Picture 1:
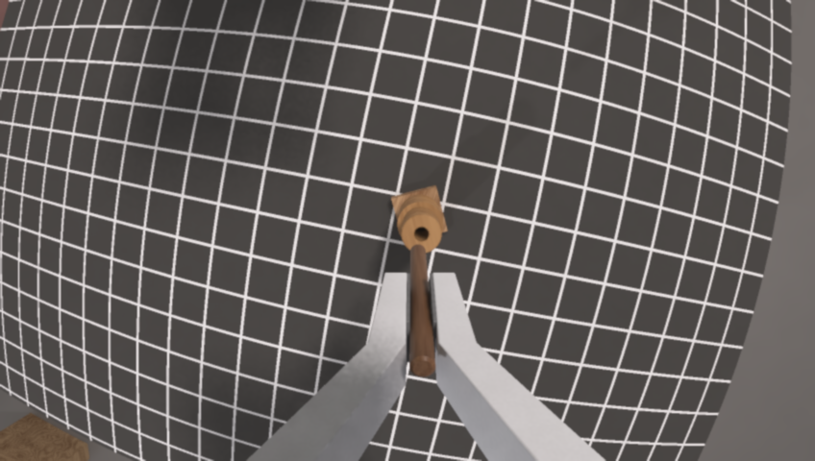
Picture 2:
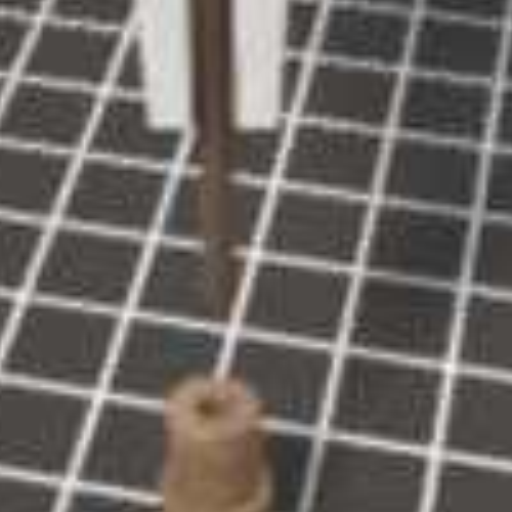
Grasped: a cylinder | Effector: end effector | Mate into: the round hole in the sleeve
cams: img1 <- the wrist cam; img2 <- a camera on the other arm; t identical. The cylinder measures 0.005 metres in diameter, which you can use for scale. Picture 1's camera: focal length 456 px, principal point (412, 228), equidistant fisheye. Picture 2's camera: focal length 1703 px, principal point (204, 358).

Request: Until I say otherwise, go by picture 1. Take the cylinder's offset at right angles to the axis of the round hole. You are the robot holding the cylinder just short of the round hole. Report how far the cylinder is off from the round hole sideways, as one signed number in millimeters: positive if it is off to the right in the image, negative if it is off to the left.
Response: -1.7 mm
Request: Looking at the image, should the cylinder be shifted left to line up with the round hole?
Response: No
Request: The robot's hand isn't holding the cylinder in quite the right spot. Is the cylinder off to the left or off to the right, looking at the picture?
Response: It's off to the left.
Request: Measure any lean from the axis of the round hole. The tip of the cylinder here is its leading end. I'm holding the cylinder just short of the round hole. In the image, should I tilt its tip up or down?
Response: Down
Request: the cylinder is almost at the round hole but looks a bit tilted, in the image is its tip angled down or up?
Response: its tip is angled up.
